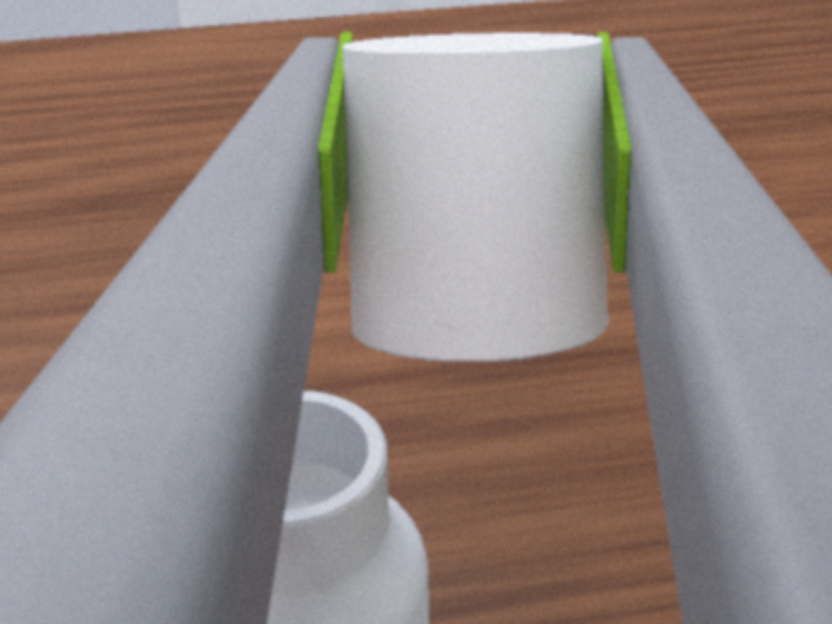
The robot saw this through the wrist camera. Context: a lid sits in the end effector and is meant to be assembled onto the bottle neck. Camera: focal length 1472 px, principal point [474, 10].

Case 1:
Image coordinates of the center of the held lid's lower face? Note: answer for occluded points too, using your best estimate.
[479, 326]

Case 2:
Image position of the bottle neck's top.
[286, 452]

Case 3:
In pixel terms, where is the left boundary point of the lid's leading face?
[351, 331]

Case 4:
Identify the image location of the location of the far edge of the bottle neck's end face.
[289, 391]

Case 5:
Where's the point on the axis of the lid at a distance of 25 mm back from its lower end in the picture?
[473, 86]

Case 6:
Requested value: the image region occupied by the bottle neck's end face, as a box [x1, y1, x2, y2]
[188, 391, 382, 521]

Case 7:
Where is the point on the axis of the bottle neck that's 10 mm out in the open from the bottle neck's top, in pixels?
[281, 377]

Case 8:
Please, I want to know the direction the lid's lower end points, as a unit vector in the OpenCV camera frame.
[0.03, 1.00, 0.05]

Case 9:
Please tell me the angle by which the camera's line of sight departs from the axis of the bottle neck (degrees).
50 degrees

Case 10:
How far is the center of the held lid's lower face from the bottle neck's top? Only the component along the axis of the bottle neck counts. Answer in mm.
16.2 mm

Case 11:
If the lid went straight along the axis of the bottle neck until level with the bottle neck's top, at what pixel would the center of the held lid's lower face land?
[479, 450]

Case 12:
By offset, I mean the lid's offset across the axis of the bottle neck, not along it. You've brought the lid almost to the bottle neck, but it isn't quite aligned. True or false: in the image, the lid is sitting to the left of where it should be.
False

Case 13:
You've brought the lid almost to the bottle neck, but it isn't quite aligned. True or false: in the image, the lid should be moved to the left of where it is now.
True

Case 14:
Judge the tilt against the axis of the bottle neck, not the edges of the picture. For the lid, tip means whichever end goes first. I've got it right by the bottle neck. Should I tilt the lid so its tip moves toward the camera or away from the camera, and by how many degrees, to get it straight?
Tip away from the camera, 21°
